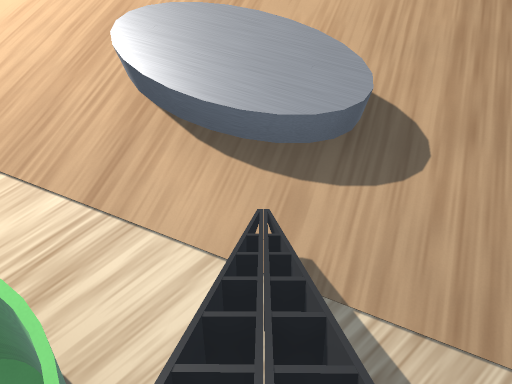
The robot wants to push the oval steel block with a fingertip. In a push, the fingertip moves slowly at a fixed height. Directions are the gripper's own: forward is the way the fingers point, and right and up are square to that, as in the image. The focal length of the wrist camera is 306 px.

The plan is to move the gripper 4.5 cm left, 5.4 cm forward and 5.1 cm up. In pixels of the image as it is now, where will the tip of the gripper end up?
[181, 90]

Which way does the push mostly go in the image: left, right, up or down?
up

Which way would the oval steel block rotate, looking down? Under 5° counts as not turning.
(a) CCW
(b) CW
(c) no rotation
b

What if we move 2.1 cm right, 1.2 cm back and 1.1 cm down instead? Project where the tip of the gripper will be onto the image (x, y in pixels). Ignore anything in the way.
[312, 248]
